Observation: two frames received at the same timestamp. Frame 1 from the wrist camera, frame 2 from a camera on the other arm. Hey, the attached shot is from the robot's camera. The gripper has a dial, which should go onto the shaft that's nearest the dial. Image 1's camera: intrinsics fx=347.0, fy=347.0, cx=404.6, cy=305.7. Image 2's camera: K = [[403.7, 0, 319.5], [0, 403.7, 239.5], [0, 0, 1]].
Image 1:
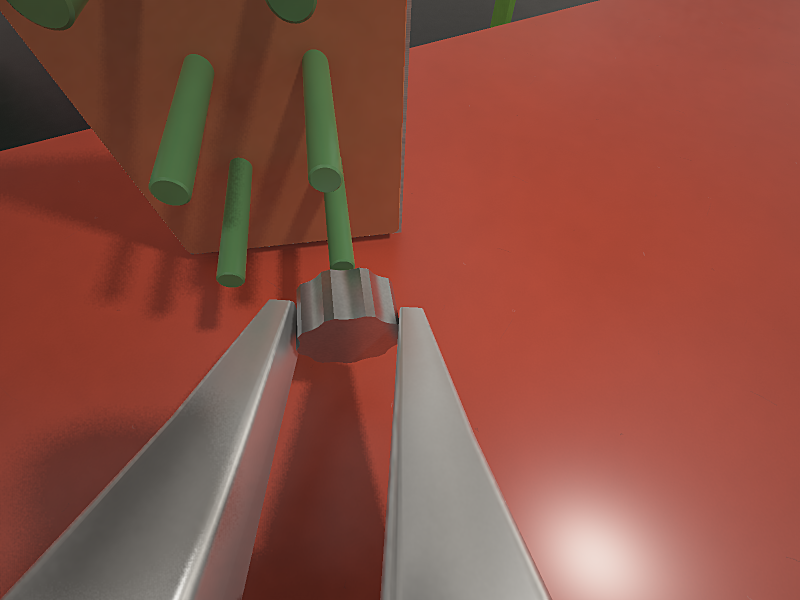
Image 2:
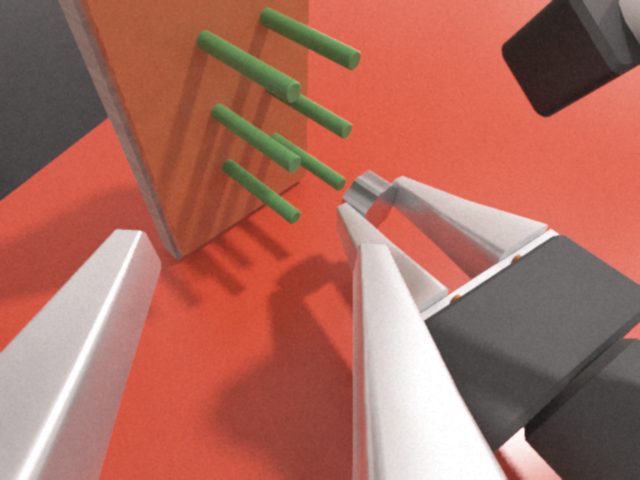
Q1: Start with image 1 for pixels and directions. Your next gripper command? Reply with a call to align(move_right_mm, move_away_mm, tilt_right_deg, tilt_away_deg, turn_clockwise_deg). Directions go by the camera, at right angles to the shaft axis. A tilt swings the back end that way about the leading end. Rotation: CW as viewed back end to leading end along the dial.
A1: align(-0.1, -0.1, 0, 0, 0)
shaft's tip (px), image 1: (342, 268)
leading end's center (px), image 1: (345, 296)
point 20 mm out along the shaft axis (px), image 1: (348, 323)
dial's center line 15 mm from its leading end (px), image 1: (350, 341)
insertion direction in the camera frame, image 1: [-0.17, -0.85, 0.49]
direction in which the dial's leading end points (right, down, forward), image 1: [-0.17, -0.85, 0.49]
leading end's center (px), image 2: (357, 195)
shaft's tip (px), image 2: (341, 185)
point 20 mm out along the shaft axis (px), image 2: (370, 204)
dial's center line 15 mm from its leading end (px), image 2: (379, 210)
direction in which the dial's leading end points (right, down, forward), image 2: [-0.72, -0.56, 0.41]
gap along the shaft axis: 10.7 mm
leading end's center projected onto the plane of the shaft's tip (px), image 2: (341, 185)
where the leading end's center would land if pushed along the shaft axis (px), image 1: (342, 268)
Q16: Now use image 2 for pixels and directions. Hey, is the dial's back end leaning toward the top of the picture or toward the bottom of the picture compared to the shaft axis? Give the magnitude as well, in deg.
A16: 0.0 degrees
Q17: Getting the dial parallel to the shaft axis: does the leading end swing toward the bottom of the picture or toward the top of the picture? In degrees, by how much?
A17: 0.0 degrees
